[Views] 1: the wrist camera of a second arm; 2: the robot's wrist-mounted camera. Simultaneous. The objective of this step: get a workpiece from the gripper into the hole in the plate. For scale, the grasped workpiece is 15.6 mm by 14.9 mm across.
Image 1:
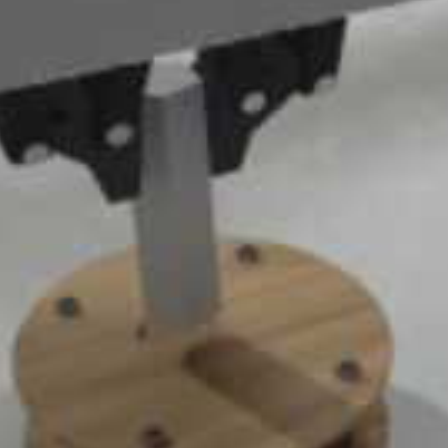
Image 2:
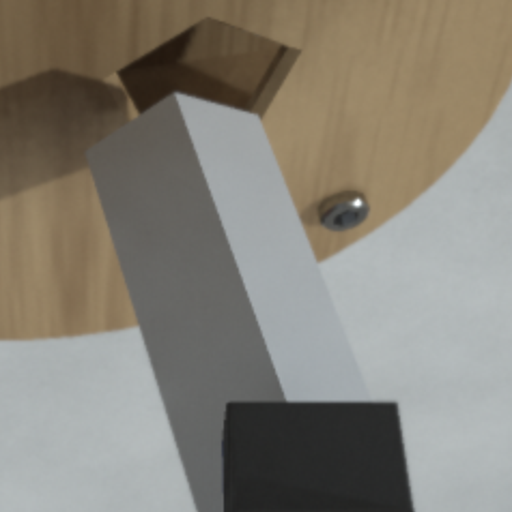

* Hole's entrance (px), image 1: (178, 324)
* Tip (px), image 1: (183, 309)
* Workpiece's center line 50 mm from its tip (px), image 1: (159, 89)
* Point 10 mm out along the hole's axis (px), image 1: (175, 286)
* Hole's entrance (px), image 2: (202, 85)
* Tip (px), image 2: (171, 150)
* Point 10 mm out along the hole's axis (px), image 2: (227, 172)
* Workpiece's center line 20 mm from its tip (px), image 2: (239, 341)
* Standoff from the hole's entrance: 7 mm
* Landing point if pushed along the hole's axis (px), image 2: (155, 89)
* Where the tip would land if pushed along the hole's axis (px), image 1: (184, 336)

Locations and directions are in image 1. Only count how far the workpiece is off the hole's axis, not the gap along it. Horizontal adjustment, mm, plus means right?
-1 mm

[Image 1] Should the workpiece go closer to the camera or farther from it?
Farther

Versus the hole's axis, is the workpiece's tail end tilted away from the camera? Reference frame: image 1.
Yes
